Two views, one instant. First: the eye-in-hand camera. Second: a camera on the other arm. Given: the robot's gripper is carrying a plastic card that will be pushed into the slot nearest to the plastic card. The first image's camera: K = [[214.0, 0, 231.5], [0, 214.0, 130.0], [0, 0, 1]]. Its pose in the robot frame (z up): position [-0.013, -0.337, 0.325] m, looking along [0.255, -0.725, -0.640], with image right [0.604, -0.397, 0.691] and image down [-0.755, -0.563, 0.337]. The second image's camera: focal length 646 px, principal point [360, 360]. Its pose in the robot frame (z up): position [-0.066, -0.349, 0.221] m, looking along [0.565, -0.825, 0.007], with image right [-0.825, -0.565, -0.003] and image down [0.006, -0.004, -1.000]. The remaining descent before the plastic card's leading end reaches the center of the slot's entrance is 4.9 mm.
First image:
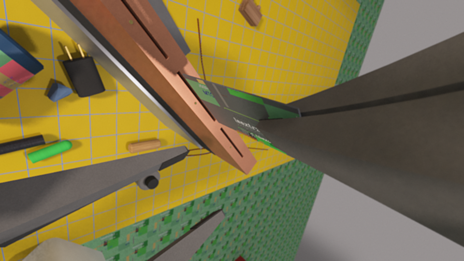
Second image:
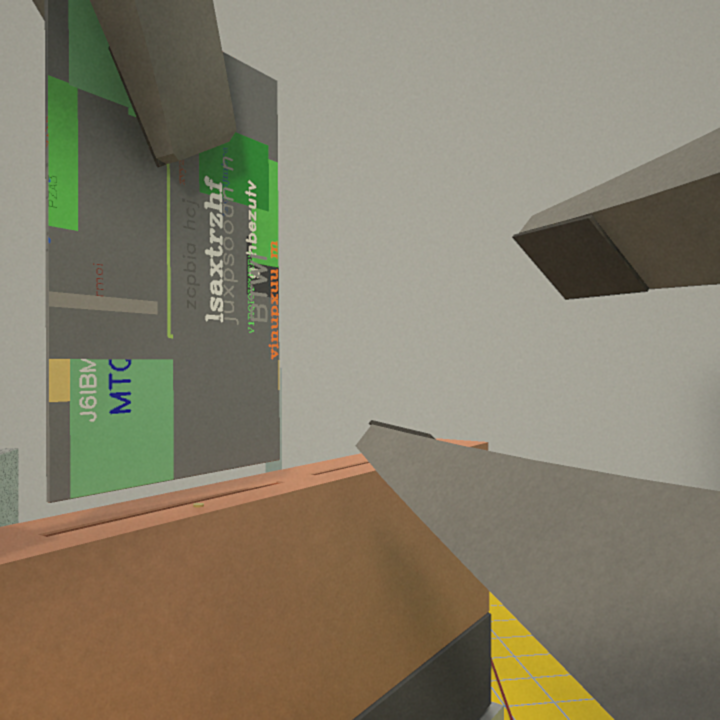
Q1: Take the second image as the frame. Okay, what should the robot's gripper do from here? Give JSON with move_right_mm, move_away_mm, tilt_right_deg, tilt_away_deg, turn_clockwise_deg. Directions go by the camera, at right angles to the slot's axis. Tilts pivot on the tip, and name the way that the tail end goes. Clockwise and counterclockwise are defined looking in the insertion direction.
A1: {"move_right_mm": 0.0, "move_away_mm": 0.0, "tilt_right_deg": 0, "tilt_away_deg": 0, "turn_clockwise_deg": 0}
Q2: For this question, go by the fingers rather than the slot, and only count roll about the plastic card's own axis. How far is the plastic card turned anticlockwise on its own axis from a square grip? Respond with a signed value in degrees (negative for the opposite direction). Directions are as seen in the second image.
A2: 0
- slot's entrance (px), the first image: [198, 99]
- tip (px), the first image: [202, 100]
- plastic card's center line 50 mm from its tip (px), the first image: [253, 121]
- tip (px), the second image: [184, 477]
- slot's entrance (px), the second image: [183, 503]
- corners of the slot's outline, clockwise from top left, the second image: [42, 533], [275, 481], [282, 482], [49, 535]
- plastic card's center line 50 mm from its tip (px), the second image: [182, 216]
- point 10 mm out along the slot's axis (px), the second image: [183, 451]
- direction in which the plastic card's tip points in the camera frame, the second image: [0.01, 1.00, -0.01]
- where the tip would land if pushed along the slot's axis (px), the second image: [184, 503]
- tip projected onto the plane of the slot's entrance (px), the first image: [198, 99]
